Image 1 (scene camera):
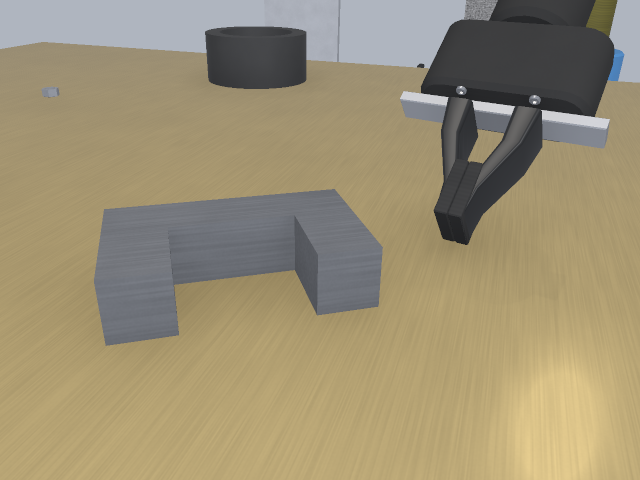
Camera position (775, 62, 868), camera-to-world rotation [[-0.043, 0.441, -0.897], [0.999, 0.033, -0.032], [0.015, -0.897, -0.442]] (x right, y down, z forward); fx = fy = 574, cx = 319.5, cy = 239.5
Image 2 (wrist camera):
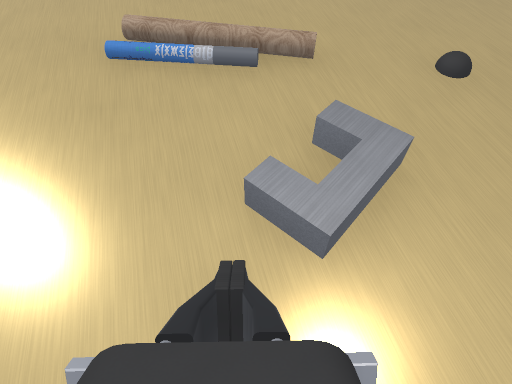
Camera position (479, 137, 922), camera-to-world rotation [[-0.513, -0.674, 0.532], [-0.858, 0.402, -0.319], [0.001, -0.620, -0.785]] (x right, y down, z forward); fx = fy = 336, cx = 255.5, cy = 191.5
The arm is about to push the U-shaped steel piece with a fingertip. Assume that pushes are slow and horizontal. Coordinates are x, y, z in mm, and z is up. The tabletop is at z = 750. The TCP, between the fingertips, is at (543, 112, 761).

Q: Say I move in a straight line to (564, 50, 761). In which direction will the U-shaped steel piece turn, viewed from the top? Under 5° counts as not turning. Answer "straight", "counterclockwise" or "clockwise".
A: straight
